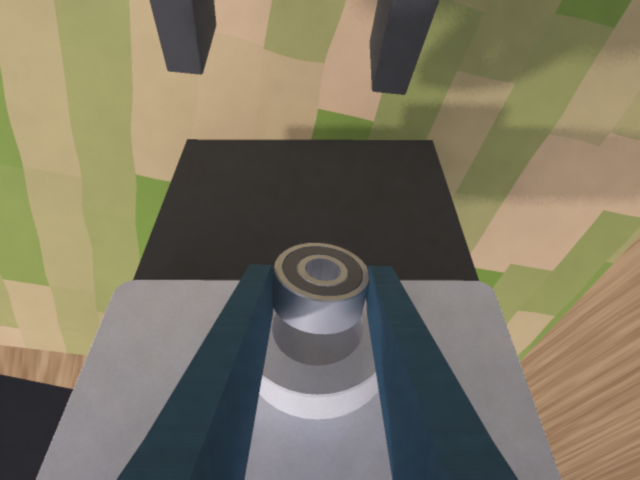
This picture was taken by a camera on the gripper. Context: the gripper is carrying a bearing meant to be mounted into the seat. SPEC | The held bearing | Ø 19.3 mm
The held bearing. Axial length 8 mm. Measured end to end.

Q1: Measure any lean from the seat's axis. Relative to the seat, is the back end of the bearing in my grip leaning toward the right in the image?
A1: Yes
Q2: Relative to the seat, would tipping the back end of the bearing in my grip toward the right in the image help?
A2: No
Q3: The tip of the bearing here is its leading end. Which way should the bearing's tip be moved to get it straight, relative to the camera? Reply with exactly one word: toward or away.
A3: away
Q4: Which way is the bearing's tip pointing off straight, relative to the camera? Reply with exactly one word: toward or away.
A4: toward
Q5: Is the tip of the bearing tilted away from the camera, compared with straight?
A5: No
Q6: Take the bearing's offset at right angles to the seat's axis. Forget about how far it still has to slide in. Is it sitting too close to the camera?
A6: No
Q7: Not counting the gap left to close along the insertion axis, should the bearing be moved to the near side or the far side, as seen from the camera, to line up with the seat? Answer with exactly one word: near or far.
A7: near
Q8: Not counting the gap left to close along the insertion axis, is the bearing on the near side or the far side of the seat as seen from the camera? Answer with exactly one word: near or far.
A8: far
